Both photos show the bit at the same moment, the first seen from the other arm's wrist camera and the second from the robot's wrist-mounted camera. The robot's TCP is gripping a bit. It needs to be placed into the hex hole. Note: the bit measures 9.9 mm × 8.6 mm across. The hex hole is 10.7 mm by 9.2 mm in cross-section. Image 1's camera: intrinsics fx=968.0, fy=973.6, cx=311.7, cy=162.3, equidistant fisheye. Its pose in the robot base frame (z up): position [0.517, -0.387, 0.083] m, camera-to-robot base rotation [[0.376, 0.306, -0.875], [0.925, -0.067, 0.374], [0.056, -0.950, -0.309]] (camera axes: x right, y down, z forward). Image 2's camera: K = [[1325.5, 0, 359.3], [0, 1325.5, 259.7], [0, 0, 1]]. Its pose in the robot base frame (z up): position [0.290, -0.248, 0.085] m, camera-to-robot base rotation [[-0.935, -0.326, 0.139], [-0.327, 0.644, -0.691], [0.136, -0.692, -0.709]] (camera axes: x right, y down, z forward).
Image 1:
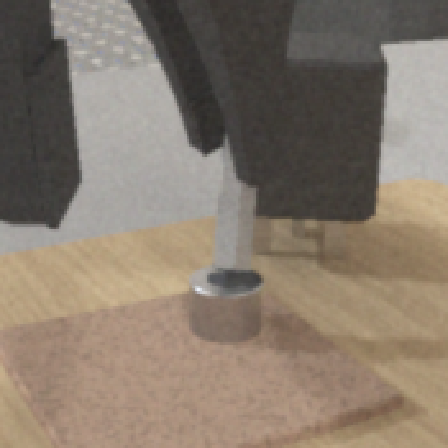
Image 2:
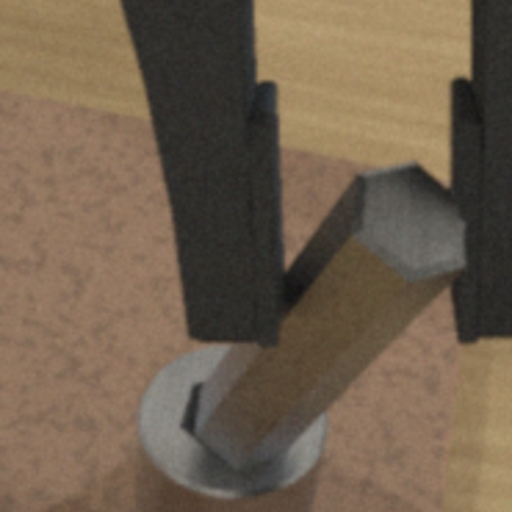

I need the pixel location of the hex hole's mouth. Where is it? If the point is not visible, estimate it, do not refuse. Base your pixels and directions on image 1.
(226, 279)
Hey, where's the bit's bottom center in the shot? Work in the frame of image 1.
(231, 270)
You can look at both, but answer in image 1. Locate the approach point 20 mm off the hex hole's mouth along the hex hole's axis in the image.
(228, 201)
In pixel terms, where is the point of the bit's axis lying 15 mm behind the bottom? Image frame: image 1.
(236, 208)
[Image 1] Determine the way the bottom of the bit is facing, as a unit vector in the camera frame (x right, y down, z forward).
[-0.08, 1.00, -0.04]
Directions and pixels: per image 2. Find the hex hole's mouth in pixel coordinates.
(233, 415)
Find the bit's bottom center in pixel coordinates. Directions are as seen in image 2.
(241, 421)
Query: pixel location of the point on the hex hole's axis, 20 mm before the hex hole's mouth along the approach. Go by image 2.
(250, 270)
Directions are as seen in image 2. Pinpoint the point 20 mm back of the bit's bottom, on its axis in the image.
(314, 335)
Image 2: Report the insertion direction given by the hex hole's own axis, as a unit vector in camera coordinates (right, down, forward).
[-0.14, 0.69, 0.71]
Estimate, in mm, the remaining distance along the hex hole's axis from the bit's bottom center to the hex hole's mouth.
2 mm
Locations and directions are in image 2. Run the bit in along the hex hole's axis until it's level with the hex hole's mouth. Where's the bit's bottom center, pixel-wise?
(239, 432)
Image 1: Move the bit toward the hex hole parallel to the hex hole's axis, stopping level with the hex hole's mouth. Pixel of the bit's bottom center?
(231, 276)
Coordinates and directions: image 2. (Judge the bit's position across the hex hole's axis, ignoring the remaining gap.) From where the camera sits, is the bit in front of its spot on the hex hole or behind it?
in front
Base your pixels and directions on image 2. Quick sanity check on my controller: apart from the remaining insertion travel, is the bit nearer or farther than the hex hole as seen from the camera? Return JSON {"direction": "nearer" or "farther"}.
{"direction": "nearer"}
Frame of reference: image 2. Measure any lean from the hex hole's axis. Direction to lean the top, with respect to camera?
Away from the camera.
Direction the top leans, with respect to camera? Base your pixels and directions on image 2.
Toward the camera.
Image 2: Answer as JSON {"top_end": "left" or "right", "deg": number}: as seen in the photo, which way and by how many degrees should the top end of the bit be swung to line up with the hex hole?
{"top_end": "left", "deg": 14}
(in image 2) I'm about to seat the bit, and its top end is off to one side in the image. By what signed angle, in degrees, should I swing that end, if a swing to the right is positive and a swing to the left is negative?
-14°
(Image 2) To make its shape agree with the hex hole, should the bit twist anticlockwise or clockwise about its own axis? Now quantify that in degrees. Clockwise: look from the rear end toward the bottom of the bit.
8 degrees clockwise
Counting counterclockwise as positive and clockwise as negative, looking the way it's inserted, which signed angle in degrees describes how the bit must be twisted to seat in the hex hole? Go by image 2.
-8°
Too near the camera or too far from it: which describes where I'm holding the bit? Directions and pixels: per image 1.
Too far from it.
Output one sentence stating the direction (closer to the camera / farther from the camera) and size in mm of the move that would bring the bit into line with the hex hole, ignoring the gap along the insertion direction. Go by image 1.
Move it 2 mm closer to the camera.
